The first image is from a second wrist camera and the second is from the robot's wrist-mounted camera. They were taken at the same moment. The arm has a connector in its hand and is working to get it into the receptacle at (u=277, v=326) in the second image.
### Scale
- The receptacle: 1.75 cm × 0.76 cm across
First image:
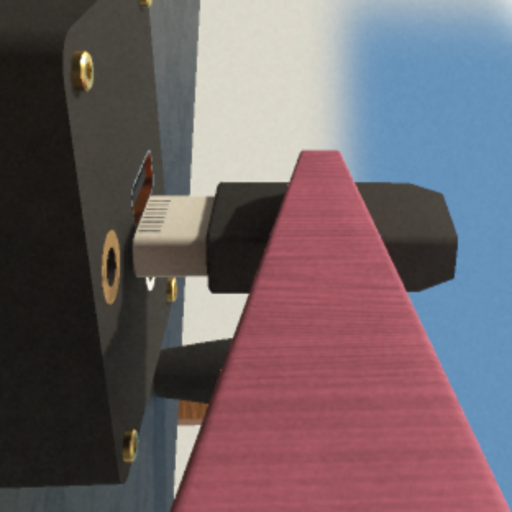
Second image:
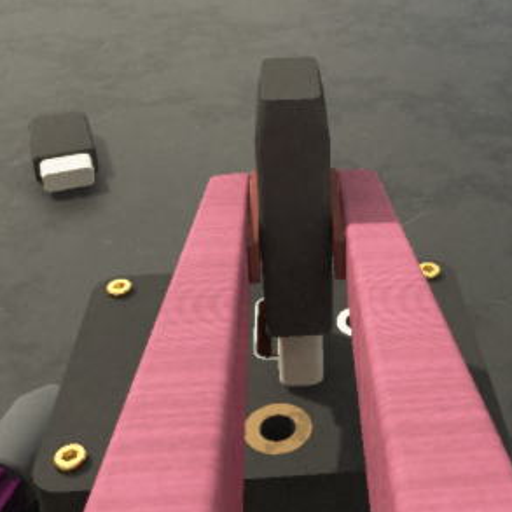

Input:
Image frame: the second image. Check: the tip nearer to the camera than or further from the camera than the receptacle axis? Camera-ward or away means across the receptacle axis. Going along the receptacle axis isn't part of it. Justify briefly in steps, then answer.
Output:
The second image: tip at (300,352), receptacle at (277,326)
The first image: tip at (142,234), receptacle at (143,188)
Let g be the gap along the axis, d the offset away from the second image's camera, and s the offset to the right in the second image
s ≈ 3.9 mm
In the second image it looks -4.7 mm out along the axis: 0.79 g + 0.61 d - 0.01 s = -4.7
In the first image it looks 0.0 mm out along the axis: 0.98 g + 0.17 d + 0.09 s = 0.0
Solving: g = 1.2 mm, d = -9.3 mm
=> nearer
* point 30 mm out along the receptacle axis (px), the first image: (315,187)
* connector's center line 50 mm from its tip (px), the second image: (290,84)
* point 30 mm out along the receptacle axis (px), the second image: (268,183)
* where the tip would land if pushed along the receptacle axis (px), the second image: (300,357)
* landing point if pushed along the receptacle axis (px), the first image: (135,234)
